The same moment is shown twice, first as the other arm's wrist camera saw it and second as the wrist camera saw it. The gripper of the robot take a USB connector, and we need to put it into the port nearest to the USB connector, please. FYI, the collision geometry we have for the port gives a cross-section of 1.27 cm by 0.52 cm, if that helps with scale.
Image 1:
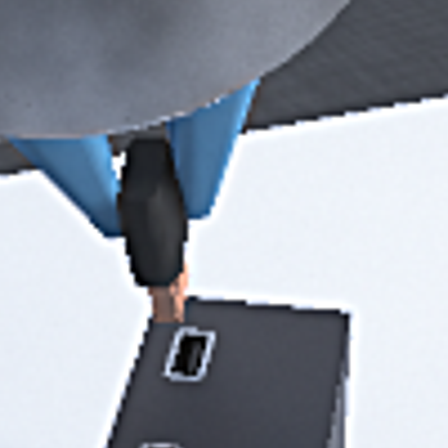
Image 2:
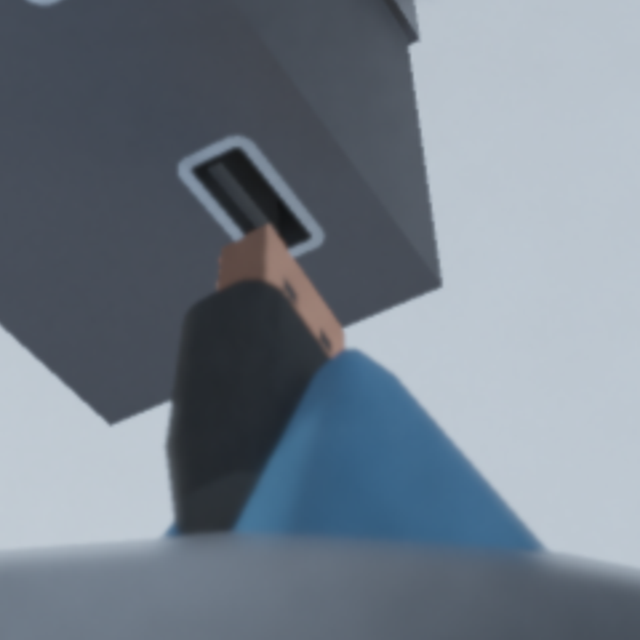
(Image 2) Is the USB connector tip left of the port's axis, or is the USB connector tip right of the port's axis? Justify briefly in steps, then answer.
Leading end at [284, 291], port at [252, 203]
Gap along the axis ≈ 12.2 mm
Pushed straight in, it lands at [280, 190]
Its miss has a component of 28.5 px right
Scale that way ≈ 11.59 px/mm
Offset = 28.5 / 11.59 = 2.5 mm
Answer: right
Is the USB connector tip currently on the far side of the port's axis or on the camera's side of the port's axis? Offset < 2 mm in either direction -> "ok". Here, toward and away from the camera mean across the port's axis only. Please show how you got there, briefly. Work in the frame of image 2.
Image 2: leading end at [284, 291], port at [252, 203]
Image 1: leading end at [173, 298], port at [189, 354]
Let g be the gap along the axis, d the offset away from image 2's camera, and s the offset to the right in image 2
s ≈ 2.5 mm
In image 2 it looks 7.0 mm out along the axis: 0.67 g + 0.75 d - 0.01 s = 7.0
In image 1 it looks -2.8 mm across the axis (right is positive): 0.66 d - 0.75 s = -2.8
Solving: g = 12.1 mm, d = -1.4 mm
Answer: ok
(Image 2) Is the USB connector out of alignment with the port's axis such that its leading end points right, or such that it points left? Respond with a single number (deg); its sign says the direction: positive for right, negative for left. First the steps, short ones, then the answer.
Leading end at [284, 291]
10 mm back along its center line: [282, 360]
If it were straight, that would be at [287, 385]
The difference has a component of 5.1 px left
At about 13.38 px/mm, that's 5.1 / 13.38 = 0.4 mm
Its tail end leans asin(0.4 / 10) = 2° that way, so its leading end points right
Answer: 2
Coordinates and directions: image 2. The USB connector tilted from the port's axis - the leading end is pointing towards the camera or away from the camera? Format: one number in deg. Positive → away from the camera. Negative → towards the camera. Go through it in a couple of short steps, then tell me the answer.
If it were straight, the USB connector would be seen about 45° from end-on
It's seen about 31° from end-on
Its tail end leans 45 - 31 = 14° towards the camera, so its leading end points away from the camera
Answer: 14
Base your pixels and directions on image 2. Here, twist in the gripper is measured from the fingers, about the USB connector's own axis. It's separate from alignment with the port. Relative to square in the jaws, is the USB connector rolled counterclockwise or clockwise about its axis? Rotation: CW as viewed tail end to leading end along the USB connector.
clockwise
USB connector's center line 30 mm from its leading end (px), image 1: [145, 179]
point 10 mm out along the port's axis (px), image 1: [189, 310]
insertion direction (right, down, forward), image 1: [0.03, 0.81, 0.59]
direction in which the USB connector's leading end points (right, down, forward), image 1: [0.16, 0.65, 0.74]
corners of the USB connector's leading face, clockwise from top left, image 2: [220, 247], [268, 221], [346, 332], [299, 356]
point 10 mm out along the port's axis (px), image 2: [253, 285]
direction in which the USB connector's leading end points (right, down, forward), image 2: [-0.03, -0.52, 0.86]
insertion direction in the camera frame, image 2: [-0.06, -0.71, 0.70]
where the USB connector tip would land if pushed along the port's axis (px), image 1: [174, 352]
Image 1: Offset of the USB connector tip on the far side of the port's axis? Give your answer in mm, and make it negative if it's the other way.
0.5
